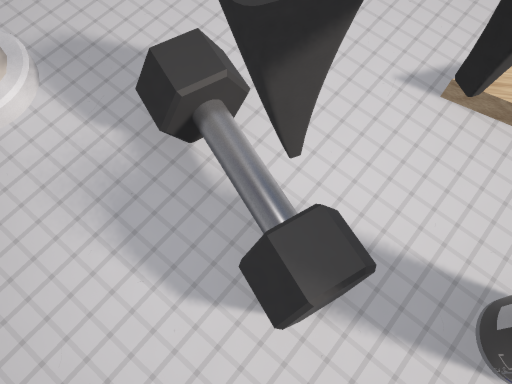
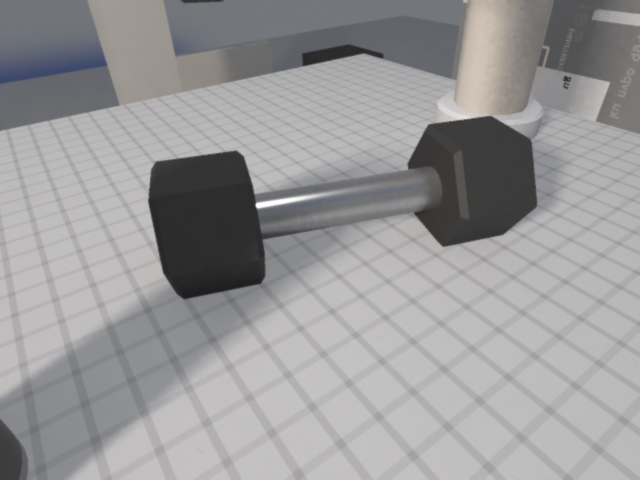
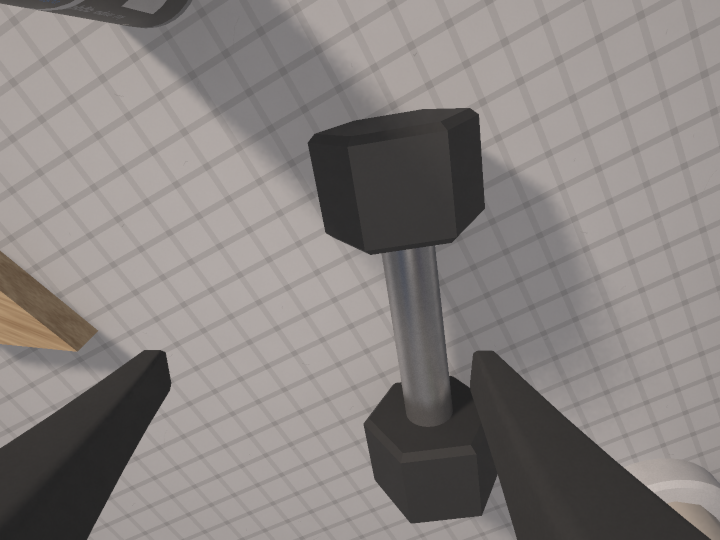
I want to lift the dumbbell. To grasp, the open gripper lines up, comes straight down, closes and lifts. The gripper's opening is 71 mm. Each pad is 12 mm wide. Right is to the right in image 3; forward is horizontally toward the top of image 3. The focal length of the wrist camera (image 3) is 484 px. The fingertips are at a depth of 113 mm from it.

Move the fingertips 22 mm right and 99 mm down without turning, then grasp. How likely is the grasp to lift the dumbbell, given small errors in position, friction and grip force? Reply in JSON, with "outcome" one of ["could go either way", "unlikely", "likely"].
{"outcome": "unlikely"}

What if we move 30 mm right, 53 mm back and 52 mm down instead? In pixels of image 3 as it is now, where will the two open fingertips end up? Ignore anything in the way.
(320, 407) and (509, 408)

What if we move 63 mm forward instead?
(117, 83) and (501, 83)

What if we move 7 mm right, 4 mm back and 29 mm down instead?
(231, 323) and (473, 324)

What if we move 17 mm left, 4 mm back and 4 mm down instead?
(105, 371) and (395, 372)

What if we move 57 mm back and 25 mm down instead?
(223, 472) and (440, 473)

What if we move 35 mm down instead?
(212, 301) and (447, 301)

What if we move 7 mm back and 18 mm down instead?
(196, 352) and (455, 353)

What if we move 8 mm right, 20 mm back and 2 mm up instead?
(212, 441) and (498, 442)
